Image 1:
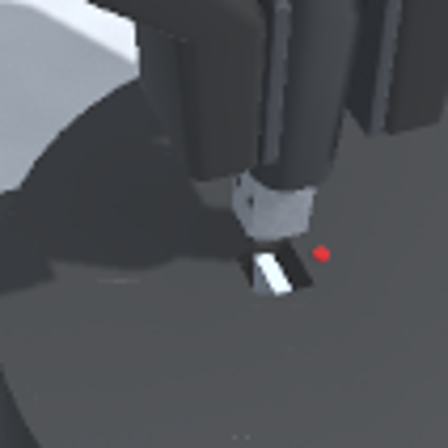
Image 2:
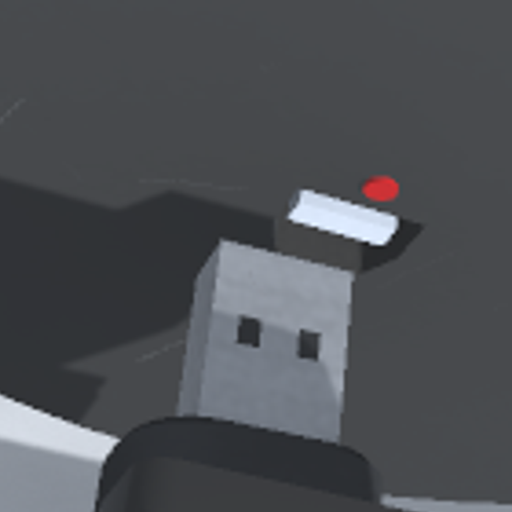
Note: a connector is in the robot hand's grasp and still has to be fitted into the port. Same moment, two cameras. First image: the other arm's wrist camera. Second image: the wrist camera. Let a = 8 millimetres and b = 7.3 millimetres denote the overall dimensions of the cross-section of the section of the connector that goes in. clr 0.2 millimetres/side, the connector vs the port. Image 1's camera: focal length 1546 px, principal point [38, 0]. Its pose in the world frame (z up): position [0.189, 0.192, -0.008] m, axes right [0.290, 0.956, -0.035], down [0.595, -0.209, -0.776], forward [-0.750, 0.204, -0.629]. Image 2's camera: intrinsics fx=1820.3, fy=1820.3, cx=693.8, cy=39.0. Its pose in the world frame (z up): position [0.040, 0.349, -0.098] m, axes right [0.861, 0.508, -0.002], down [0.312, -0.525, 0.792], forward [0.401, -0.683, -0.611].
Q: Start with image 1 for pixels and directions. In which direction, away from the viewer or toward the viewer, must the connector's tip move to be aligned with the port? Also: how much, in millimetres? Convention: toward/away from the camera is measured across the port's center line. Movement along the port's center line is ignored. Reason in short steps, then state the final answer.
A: Image 1: tip at [266, 216], port at [273, 268]
Image 2: tip at [266, 283], port at [340, 235]
Let g be the gap along the axis, d the offset away from image 1's camera, and s the offset to the right in image 1
s ≈ -1.4 mm
In image 1 it looks 6.3 mm out along the axis: 0.66 g + 0.75 d = 6.3
In image 2 it looks 3.3 mm out along the axis: 0.86 g - 0.36 d - 0.36 s = 3.3
Solving: g = 4.9 mm, d = 4.0 mm
So: toward, 4.0 mm
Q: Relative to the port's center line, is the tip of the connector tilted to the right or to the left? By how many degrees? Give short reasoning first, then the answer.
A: Tip at [266, 216]
30 mm back along its center line: [297, 38]
If it were straight, that would be at [281, 36]
The difference has a component of 15.8 px to the right
At about 8.85 px/mm, that's 15.8 / 8.85 = 1.8 mm
Its back end leans asin(1.8 / 30) = 3° that way, so its tip points to the left
So: left, 3°
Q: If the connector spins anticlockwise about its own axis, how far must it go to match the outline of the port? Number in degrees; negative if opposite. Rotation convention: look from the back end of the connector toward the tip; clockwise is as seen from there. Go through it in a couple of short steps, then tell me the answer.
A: Across its tip, its midline runs from [239, 222] to [292, 210]
Matched to the port, that would run from [239, 222] to [292, 210]
So it's rolled about 0°
So: 0
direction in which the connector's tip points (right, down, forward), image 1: [-0.02, 0.77, 0.64]
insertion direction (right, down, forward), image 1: [0.04, 0.78, 0.63]
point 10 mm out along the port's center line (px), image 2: [319, 380]
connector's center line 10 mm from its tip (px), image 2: [248, 435]
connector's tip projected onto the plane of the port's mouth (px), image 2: [278, 212]
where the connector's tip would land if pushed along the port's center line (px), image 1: [264, 243]
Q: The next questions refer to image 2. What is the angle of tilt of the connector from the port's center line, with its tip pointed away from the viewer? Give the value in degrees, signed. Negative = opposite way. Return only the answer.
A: +2
